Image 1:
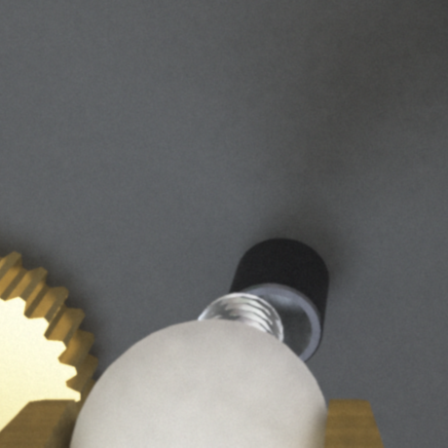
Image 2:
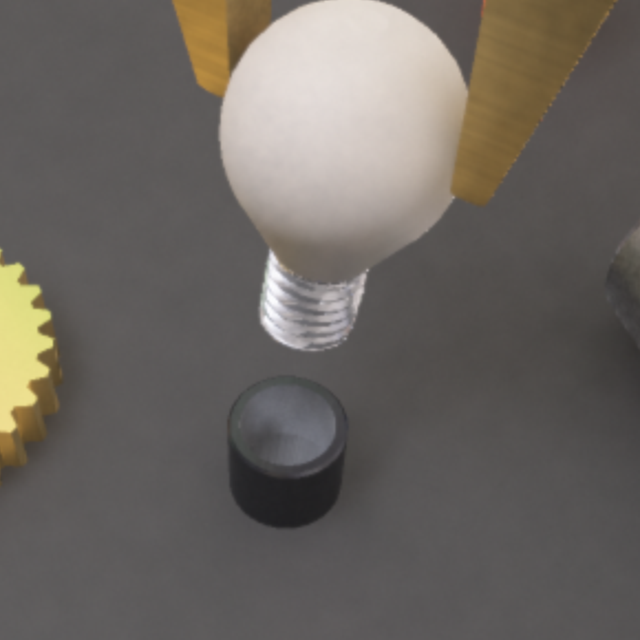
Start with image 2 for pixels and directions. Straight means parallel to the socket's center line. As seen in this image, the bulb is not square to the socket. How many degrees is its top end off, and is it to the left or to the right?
6 degrees, to the right
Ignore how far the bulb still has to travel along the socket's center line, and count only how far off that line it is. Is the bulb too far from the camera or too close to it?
Too far from the camera, by 8.0 mm.
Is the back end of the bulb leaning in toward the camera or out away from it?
away
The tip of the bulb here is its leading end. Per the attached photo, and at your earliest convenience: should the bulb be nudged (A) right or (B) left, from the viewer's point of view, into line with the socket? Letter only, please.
B
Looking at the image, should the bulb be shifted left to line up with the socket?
Yes
